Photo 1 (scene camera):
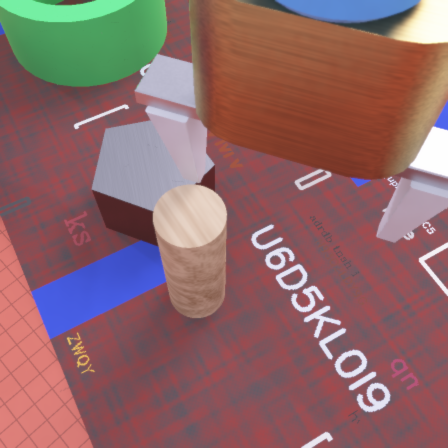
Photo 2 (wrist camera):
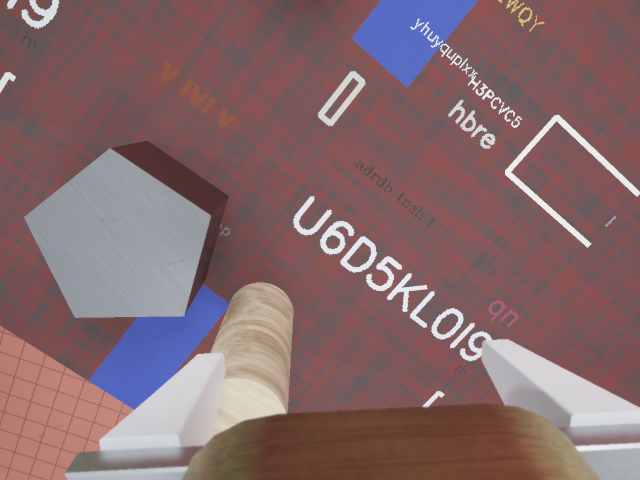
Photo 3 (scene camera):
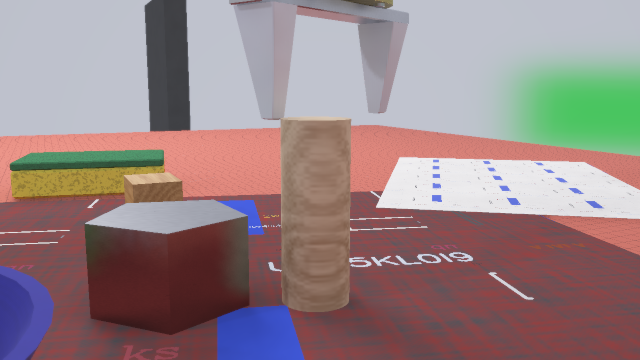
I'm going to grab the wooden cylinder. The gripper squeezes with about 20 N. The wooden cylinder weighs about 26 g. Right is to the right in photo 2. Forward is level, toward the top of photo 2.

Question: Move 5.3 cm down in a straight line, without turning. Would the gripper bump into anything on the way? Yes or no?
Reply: Yes
